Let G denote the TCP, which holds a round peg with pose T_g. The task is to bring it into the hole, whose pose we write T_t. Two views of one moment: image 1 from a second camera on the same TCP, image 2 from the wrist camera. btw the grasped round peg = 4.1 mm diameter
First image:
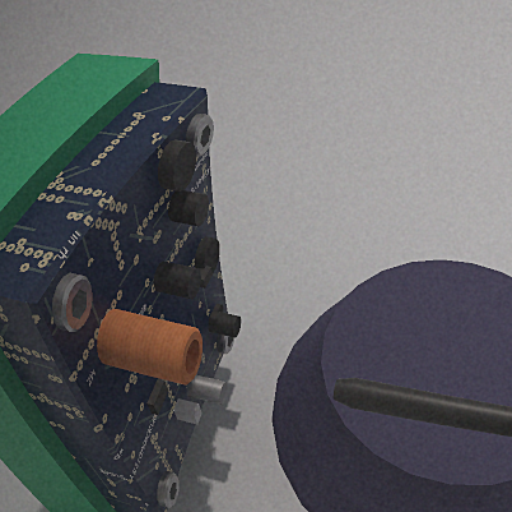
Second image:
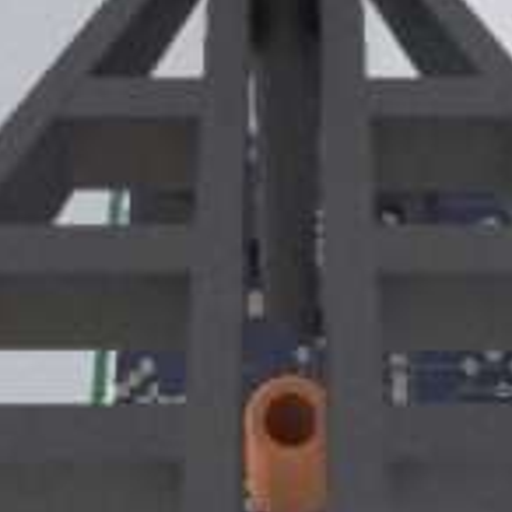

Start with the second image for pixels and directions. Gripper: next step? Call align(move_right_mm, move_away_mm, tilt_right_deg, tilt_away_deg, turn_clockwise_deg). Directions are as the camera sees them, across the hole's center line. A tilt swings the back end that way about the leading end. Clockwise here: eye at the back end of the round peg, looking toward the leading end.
align(0.2, 0.2, 1, 0, 0)
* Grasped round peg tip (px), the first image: x=335, y=389
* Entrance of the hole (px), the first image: x=192, y=356
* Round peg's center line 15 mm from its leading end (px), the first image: x=445, y=410
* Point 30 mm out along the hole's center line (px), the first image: x=399, y=401
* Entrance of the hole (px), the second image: x=290, y=419
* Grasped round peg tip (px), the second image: x=289, y=313
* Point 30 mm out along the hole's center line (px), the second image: x=292, y=257
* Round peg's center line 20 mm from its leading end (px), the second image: x=287, y=177
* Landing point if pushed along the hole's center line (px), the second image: x=288, y=422
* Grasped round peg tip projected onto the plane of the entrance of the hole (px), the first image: x=191, y=357
